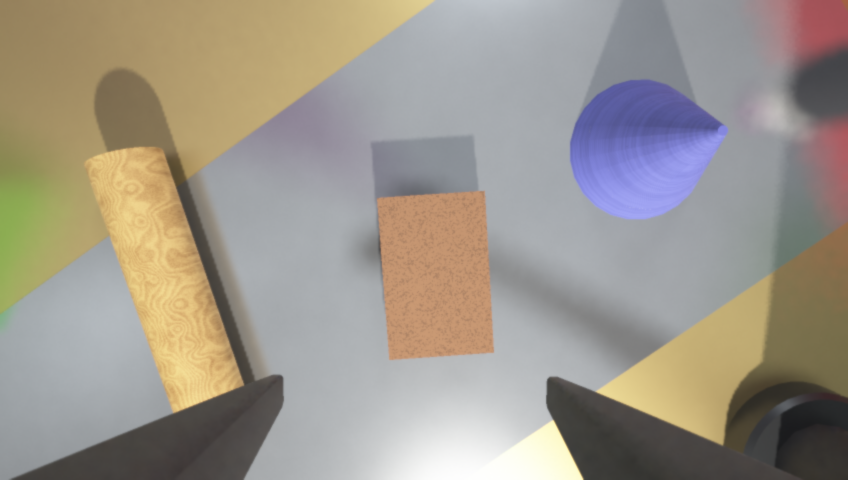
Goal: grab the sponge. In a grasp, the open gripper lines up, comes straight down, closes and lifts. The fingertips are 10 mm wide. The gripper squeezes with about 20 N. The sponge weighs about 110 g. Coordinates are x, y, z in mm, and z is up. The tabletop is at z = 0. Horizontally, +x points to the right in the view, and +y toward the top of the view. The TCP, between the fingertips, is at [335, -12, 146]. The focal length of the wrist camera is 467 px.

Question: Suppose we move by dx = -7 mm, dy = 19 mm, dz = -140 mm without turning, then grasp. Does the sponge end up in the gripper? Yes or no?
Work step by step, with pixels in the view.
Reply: Open fingertips: [338, 265] and [472, 266]
Their height above the table: 6 mm
Way in: a finger hits the sponge at [479, 279].
Answer: No

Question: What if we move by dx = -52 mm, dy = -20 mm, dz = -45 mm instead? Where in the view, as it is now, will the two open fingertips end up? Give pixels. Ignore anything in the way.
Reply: [188, 392] and [387, 393]

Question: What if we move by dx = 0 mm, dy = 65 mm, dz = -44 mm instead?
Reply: [312, 181] and [518, 183]

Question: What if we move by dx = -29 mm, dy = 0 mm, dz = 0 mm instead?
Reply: [187, 390] and [451, 391]

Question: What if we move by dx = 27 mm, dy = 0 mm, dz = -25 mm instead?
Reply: [379, 360] and [601, 362]
